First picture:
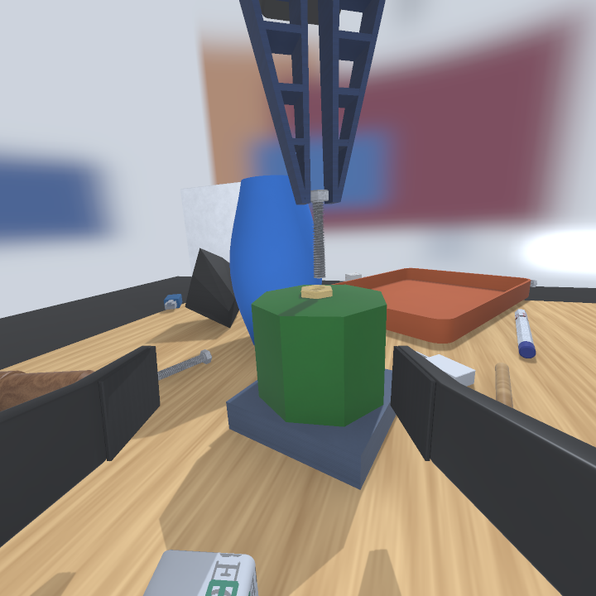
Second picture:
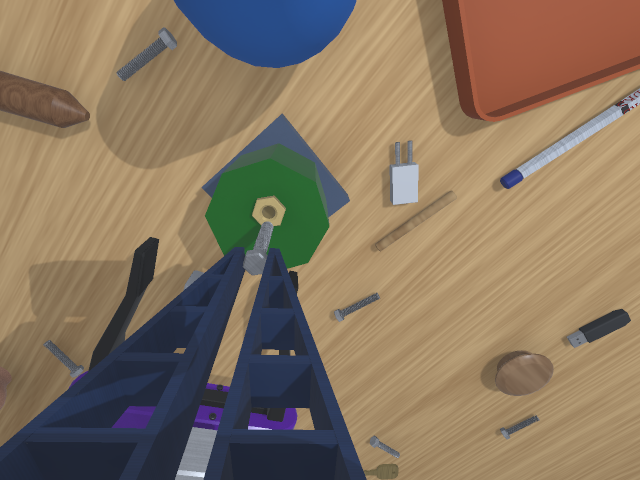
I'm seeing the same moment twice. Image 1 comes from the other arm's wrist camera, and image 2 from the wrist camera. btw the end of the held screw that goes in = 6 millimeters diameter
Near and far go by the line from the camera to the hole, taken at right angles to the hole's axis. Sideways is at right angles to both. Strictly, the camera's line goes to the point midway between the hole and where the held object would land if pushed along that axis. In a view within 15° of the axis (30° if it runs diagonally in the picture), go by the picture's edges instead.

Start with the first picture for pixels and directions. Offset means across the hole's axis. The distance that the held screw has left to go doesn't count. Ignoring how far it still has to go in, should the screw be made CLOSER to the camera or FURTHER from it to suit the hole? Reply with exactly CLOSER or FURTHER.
FURTHER

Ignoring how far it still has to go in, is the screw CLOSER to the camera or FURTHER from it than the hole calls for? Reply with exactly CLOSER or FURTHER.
CLOSER

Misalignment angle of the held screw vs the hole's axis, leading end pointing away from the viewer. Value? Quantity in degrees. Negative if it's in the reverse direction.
0.0
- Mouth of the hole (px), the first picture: (316, 287)
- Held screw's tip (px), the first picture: (319, 277)
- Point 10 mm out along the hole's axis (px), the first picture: (315, 267)
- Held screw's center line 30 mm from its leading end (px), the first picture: (318, 211)
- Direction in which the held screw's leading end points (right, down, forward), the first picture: [0.05, 0.97, 0.24]
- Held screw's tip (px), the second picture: (267, 226)
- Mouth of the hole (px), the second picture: (268, 213)
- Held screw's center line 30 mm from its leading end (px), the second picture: (258, 254)
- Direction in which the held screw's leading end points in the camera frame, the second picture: [-0.02, -0.43, 0.90]
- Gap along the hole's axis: 6.1 mm
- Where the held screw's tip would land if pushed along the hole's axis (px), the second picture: (269, 222)
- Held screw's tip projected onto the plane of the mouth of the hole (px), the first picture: (320, 289)

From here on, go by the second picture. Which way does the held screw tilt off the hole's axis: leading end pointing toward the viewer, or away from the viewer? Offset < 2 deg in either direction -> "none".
none
